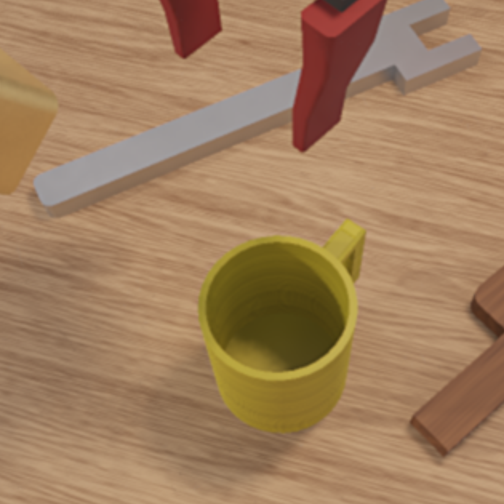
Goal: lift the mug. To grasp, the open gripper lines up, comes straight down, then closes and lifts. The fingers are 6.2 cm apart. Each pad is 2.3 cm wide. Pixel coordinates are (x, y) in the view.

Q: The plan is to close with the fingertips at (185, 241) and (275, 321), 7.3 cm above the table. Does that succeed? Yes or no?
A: Yes
